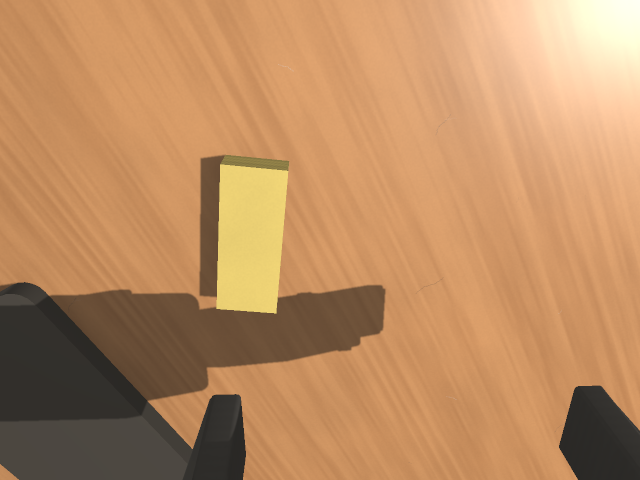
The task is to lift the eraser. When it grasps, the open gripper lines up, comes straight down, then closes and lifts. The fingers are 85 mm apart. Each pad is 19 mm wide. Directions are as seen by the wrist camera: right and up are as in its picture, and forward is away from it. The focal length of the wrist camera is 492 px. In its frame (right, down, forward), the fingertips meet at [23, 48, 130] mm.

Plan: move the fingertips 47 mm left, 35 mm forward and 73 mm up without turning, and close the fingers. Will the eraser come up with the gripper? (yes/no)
yes

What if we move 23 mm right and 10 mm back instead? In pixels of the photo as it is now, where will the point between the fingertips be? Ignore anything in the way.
[506, 436]

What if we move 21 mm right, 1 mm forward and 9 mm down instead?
[483, 455]

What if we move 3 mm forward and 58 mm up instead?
[404, 201]

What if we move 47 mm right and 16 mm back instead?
[622, 446]
